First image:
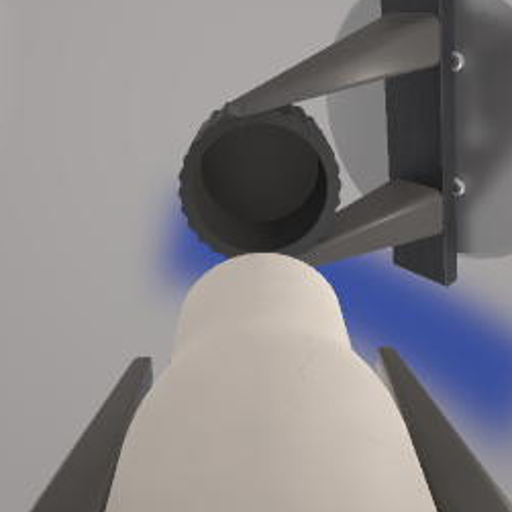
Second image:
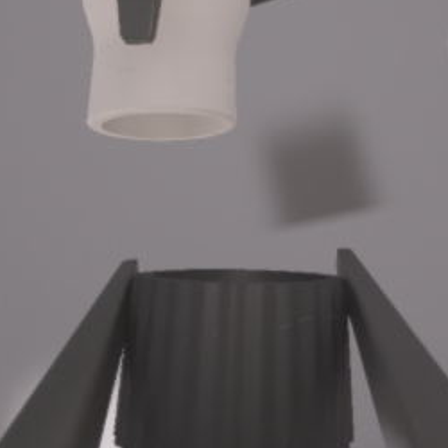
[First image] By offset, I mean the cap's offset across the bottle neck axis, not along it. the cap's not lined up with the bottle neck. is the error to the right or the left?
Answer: to the right
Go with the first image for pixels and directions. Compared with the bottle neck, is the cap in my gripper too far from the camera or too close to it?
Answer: It's too close to the camera.
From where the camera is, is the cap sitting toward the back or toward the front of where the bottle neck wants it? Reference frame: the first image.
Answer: front
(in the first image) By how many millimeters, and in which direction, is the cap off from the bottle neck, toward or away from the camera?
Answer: 13 mm toward the camera
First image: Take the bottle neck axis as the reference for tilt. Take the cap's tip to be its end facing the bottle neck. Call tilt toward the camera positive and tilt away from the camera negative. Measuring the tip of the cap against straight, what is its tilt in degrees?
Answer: +4°
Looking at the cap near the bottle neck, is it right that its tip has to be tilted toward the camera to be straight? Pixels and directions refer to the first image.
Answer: No
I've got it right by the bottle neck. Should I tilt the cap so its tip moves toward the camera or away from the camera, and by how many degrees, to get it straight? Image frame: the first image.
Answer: Tip away from the camera, 4°
